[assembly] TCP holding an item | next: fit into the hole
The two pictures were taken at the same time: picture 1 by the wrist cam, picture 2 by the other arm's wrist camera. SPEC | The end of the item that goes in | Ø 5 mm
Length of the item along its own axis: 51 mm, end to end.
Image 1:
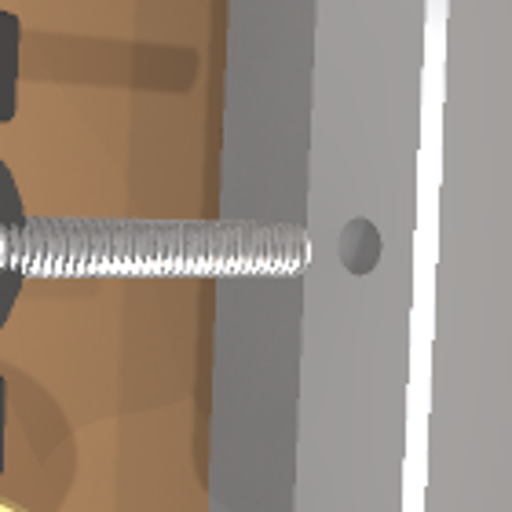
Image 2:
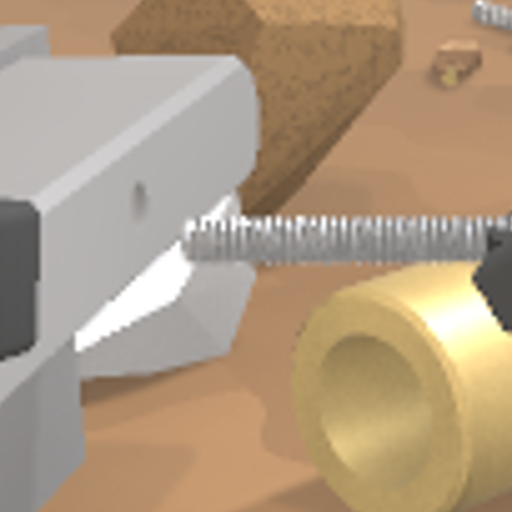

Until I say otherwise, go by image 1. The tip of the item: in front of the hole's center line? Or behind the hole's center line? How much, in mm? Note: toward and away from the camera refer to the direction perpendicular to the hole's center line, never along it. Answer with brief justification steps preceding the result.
Image 1: leading end at (294, 250), hole at (359, 246)
Image 2: leading end at (187, 241), hole at (139, 207)
Let g be the gap along the axis, d the offset away from image 1's camera, and s the offset downward in image 1
s ≈ 0.5 mm
In image 1 it looks 5.8 mm out along the axis: 0.66 g + 0.75 d = 5.8
In image 2 it looks 4.8 mm out along the axis: 0.95 g + 0.09 d + 0.29 s = 4.8
Solving: g = 4.5 mm, d = 3.7 mm
Final answer: 3.7 mm behind
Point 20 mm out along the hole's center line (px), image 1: (197, 243)
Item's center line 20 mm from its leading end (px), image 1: (125, 248)
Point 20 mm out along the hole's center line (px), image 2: (329, 206)
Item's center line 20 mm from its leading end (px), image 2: (377, 240)
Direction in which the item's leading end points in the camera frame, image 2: [-0.98, 0.01, 0.18]
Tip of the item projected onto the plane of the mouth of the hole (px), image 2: (144, 241)
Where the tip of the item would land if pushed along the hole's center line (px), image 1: (328, 250)
